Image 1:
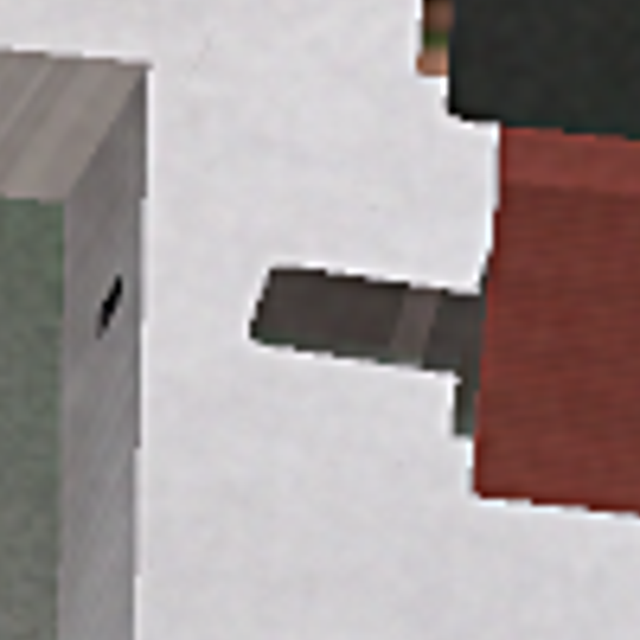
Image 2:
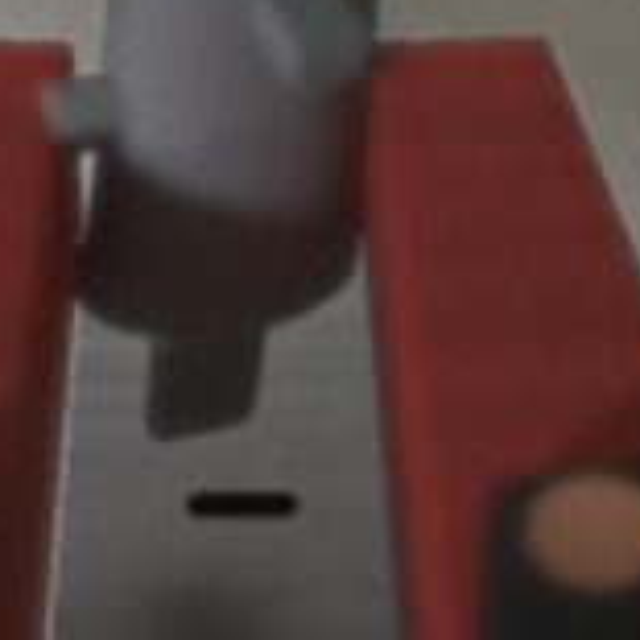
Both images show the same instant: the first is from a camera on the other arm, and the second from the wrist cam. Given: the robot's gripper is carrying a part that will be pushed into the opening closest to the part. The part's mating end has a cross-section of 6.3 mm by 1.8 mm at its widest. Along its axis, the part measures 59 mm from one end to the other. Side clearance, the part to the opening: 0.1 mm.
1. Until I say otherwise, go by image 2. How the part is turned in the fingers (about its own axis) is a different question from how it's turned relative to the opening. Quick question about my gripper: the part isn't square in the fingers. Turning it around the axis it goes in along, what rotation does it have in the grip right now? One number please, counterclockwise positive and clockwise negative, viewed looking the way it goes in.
20°
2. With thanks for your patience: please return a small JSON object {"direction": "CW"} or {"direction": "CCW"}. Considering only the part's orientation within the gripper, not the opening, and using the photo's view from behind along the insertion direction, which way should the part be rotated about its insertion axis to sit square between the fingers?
{"direction": "CW"}
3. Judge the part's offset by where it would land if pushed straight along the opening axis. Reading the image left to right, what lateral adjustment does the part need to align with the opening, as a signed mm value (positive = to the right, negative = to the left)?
+2.5 mm
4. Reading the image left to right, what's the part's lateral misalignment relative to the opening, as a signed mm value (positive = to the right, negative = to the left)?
-2.5 mm
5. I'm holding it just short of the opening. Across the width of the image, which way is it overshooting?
To the left.
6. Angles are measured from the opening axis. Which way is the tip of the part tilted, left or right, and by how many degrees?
Left, 5 degrees
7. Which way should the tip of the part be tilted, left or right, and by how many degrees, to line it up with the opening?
Right, 5 degrees
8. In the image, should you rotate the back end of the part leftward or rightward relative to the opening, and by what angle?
Leftward, 5°
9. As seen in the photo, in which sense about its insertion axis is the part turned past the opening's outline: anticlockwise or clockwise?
anticlockwise
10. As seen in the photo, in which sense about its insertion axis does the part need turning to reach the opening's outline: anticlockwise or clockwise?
clockwise
